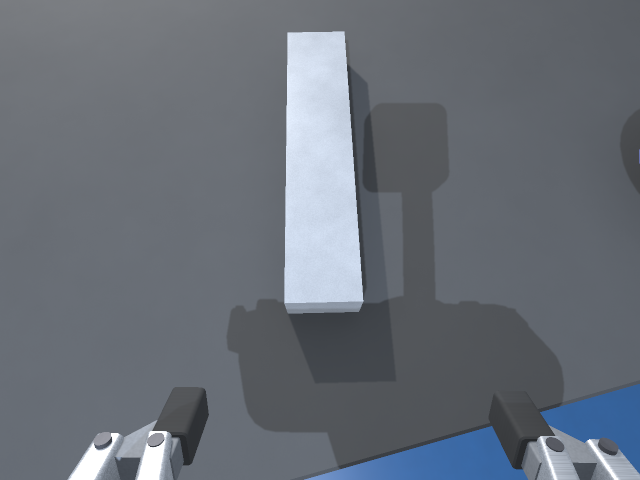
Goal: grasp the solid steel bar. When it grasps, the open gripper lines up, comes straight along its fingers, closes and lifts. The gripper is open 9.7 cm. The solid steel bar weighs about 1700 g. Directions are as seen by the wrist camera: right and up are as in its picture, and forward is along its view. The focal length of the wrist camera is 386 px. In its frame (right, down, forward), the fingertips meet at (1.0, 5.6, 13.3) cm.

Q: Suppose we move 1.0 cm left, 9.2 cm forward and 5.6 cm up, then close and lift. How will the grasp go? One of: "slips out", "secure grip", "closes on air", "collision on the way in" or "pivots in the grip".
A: pivots in the grip
